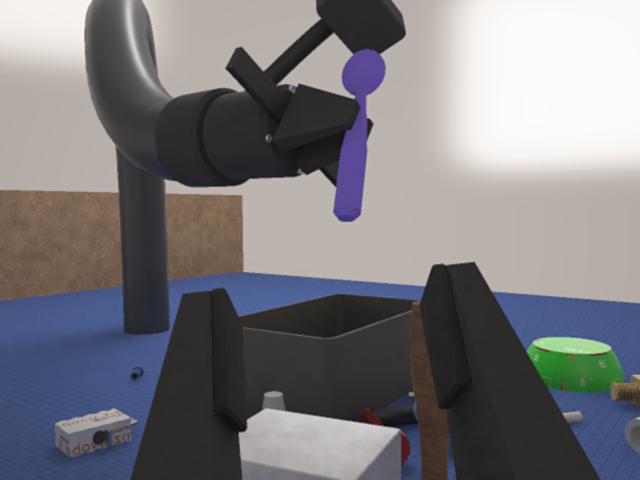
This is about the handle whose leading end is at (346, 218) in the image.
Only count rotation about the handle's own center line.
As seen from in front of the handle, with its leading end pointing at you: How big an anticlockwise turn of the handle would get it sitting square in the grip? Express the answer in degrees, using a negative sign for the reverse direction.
22
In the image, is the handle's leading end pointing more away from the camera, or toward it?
toward
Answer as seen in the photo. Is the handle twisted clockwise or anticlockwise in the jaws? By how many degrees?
22° clockwise
